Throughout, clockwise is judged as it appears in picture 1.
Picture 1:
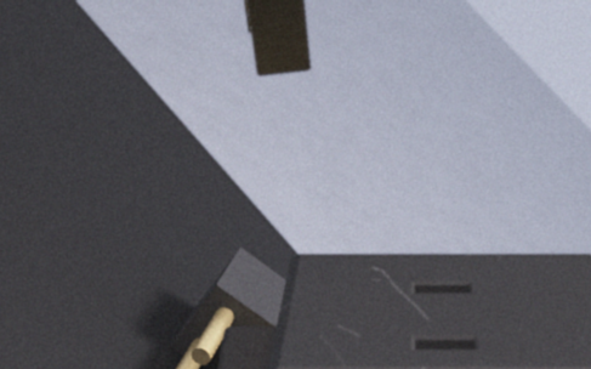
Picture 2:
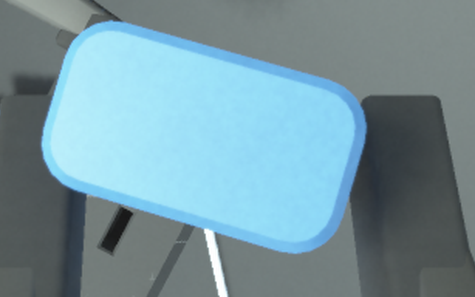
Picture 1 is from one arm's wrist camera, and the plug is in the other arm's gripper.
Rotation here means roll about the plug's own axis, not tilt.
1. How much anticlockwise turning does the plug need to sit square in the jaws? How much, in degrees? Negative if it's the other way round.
16.5
